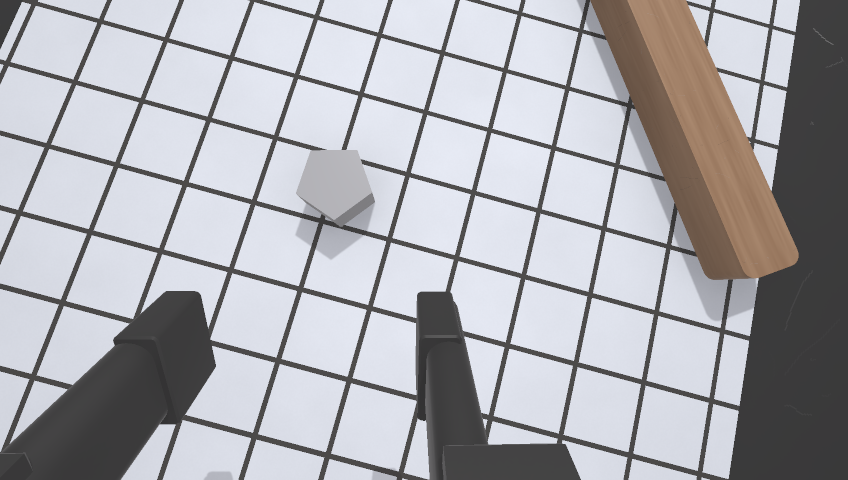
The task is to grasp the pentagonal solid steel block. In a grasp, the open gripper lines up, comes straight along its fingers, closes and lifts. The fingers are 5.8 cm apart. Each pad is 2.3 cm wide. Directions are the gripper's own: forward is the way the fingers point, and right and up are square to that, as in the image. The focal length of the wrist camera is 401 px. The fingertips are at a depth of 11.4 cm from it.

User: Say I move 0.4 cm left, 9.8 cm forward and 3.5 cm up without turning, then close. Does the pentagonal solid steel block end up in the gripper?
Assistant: Yes.

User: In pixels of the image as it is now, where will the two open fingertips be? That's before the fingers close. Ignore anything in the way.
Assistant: [281, 147] and [404, 149]

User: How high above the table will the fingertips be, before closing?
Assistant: 1.3 cm
